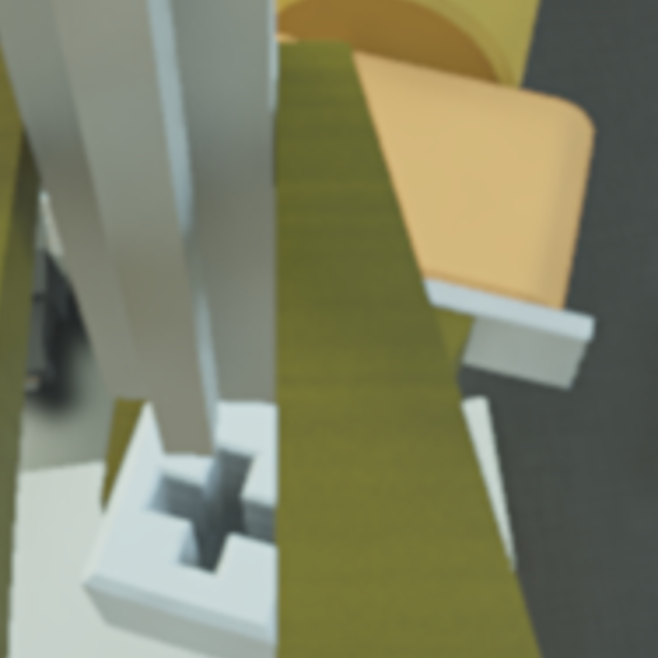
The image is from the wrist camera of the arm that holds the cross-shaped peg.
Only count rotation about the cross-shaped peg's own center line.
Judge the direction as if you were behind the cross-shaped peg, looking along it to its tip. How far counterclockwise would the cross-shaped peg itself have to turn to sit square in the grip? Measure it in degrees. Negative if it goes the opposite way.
3
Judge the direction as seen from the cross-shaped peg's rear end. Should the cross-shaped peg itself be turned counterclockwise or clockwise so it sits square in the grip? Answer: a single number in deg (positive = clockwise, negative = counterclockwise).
-3
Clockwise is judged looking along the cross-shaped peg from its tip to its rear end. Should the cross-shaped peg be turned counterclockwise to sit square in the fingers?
no
